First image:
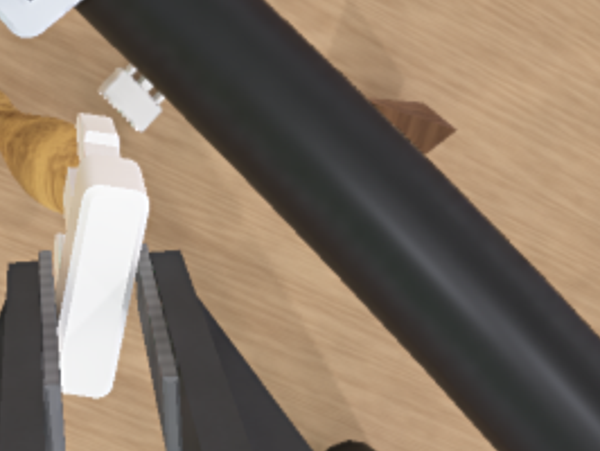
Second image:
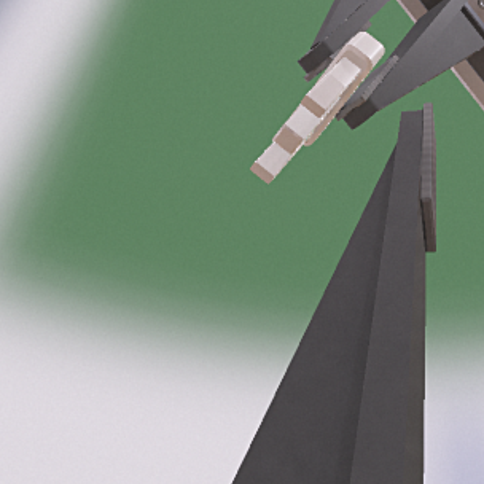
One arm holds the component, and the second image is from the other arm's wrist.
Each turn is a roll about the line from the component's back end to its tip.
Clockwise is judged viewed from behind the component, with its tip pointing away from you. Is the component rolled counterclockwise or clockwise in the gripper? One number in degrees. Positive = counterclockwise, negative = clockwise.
-14
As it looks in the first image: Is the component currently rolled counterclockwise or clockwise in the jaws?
Clockwise
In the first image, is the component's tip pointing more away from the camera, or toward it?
Away
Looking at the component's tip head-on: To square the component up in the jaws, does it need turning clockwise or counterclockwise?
Clockwise
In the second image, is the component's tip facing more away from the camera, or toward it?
Toward
